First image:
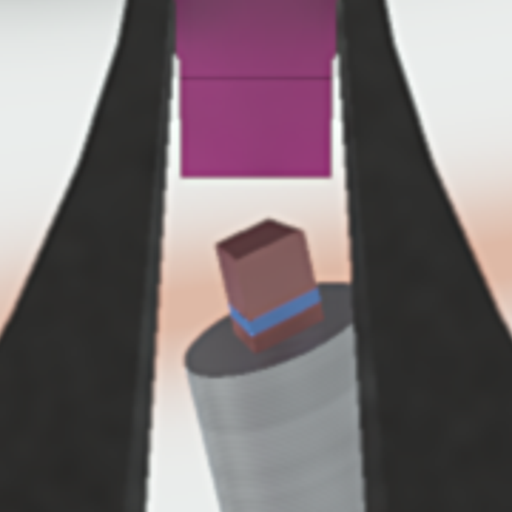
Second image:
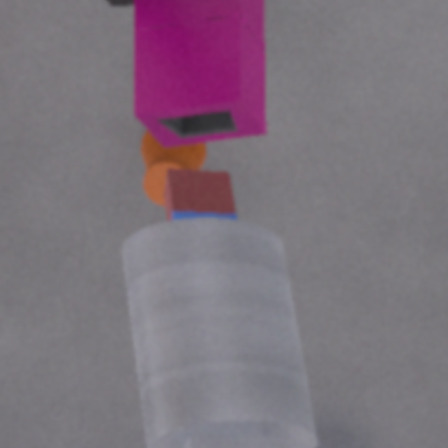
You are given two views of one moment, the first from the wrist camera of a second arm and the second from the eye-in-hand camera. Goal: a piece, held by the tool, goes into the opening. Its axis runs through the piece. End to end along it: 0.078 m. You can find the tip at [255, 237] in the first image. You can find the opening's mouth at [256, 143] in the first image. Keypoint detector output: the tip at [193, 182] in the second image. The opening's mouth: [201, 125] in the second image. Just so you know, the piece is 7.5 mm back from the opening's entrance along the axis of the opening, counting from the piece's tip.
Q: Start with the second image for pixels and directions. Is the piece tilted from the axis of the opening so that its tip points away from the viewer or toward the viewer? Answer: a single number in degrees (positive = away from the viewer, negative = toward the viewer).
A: 15

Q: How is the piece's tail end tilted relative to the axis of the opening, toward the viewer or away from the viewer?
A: toward

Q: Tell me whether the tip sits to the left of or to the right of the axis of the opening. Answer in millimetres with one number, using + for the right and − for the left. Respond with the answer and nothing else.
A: -0.9

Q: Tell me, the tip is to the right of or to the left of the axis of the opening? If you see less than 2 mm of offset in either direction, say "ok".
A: ok

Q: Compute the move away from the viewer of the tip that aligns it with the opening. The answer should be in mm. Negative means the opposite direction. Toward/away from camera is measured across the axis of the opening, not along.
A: 2.5

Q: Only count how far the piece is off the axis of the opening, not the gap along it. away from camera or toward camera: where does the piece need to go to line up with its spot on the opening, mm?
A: away from camera, 2.5 mm

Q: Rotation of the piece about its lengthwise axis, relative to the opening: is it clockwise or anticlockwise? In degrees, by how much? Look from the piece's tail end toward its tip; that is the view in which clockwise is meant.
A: 34° clockwise

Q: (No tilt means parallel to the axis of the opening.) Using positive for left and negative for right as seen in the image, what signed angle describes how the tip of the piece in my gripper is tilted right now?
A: 7°

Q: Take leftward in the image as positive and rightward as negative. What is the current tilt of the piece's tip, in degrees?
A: 7°

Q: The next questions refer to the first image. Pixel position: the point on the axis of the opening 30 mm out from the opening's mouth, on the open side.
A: [256, 417]

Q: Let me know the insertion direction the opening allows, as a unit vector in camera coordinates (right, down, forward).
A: [0.00, -0.85, -0.53]

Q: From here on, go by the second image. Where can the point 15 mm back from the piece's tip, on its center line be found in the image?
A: [211, 302]

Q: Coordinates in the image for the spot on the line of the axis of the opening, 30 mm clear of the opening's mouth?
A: [203, 394]

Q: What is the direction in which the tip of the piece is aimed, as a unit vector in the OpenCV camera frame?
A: [-0.15, -0.90, 0.41]

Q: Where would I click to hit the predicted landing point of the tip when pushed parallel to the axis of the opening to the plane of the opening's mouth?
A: [192, 115]

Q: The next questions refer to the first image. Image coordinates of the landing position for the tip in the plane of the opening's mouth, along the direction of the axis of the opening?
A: [255, 163]
